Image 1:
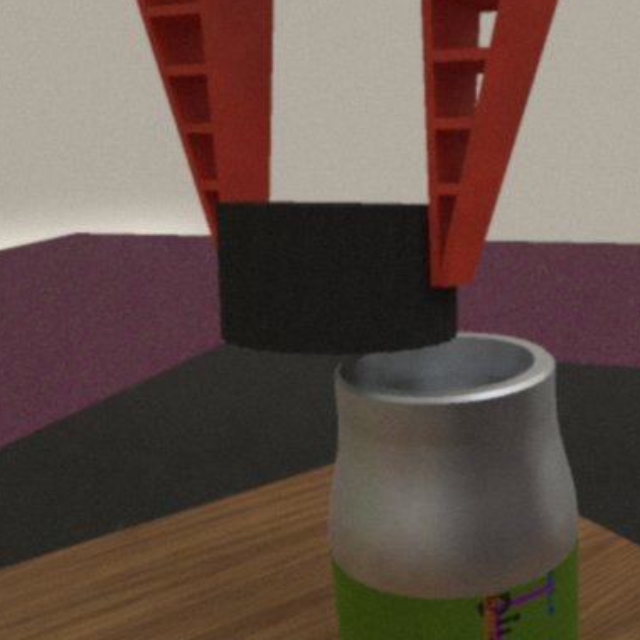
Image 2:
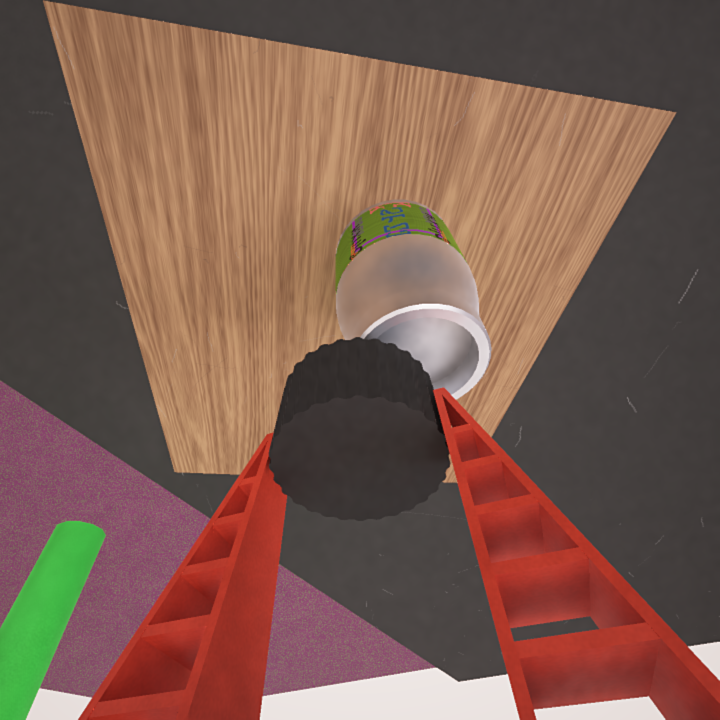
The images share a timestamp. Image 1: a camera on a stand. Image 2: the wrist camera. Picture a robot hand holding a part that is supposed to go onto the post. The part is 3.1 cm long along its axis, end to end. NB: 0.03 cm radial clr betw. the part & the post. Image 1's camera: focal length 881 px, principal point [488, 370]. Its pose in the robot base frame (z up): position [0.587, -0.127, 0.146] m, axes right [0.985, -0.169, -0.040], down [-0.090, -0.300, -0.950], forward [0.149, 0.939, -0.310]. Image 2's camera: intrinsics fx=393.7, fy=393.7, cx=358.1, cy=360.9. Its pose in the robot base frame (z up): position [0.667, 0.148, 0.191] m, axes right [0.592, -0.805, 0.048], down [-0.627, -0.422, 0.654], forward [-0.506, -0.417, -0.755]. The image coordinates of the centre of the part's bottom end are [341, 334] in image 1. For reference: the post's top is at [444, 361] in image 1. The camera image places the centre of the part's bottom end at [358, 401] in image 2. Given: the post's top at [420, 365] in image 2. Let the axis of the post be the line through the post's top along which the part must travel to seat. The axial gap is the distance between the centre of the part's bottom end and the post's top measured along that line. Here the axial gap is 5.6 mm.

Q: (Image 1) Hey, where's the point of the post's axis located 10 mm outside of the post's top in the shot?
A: [442, 320]

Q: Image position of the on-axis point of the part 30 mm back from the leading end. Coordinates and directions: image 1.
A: [339, 207]

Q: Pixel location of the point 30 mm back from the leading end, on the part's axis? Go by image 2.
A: [359, 464]

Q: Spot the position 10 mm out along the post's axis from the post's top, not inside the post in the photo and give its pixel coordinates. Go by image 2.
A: [425, 384]

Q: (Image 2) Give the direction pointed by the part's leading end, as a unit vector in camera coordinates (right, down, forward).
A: [-0.01, -0.56, 0.83]

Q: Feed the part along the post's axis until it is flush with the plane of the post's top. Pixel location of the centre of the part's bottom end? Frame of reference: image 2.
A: [358, 390]

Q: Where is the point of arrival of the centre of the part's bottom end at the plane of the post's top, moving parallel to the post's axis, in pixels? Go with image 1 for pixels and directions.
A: [343, 356]

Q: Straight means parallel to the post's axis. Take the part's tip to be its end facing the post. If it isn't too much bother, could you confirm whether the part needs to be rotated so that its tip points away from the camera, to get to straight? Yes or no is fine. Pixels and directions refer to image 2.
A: No

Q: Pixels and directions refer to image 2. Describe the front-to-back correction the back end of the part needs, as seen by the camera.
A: Leaning away from the camera

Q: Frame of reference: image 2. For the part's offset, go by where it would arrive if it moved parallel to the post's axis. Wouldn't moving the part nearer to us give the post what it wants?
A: Yes

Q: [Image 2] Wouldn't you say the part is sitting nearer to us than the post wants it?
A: No

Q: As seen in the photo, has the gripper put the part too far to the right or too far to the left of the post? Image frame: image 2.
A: It has put it too far to the left.

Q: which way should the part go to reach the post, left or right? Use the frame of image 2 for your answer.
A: right

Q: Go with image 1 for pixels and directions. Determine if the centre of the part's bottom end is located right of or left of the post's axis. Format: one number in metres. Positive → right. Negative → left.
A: -0.0238

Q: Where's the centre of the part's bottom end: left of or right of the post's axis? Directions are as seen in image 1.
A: Left
